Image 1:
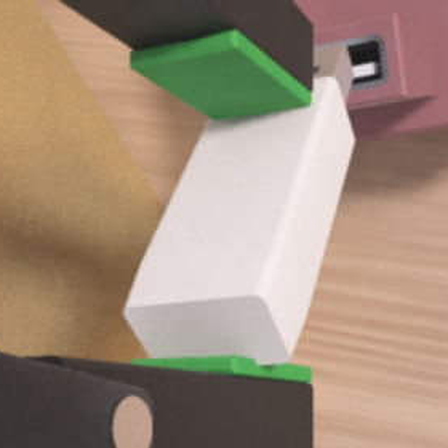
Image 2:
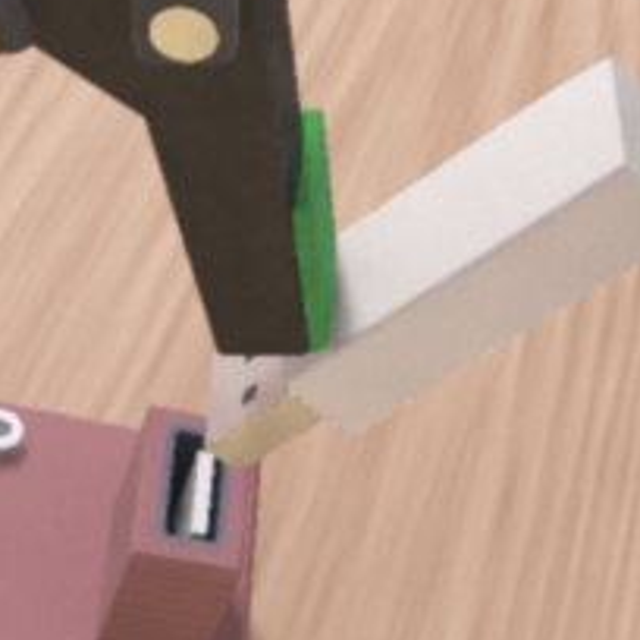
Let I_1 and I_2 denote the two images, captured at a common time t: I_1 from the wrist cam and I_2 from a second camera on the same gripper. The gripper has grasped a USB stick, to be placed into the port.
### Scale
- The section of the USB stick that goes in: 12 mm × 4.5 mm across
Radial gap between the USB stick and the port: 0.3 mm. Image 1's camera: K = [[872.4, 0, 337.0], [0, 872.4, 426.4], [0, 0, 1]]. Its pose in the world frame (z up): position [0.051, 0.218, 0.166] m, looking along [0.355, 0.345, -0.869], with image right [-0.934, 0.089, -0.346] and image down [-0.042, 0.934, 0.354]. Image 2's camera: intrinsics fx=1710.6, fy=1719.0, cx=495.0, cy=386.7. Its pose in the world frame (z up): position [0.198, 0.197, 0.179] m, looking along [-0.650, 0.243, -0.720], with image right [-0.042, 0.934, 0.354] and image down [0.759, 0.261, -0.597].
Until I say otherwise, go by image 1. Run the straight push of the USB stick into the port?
Not yet. Swing the USB stick's rear end 28.9° toward the top of the picture and 9.4° away from the viewer, pivoting on its tip. Then guide it straight in.
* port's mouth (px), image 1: [338, 67]
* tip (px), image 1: [306, 67]
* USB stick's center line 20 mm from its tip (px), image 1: [272, 157]
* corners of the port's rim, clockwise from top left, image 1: [295, 56], [378, 39], [383, 79], [301, 94]
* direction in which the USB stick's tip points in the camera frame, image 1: [0.17, -0.77, 0.61]
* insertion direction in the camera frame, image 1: [0.35, -0.35, 0.87]
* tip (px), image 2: [225, 413]
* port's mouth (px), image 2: [195, 485]
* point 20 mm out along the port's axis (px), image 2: [245, 361]
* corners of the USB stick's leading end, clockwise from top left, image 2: [211, 354], [245, 378], [238, 474], [202, 450]
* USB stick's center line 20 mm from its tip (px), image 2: [384, 311]
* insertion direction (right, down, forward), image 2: [-0.35, 0.60, 0.72]
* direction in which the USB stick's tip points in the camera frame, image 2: [-0.77, 0.46, 0.44]
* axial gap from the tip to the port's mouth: 12.1 mm
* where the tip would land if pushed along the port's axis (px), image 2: [195, 485]
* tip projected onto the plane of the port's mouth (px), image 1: [338, 67]
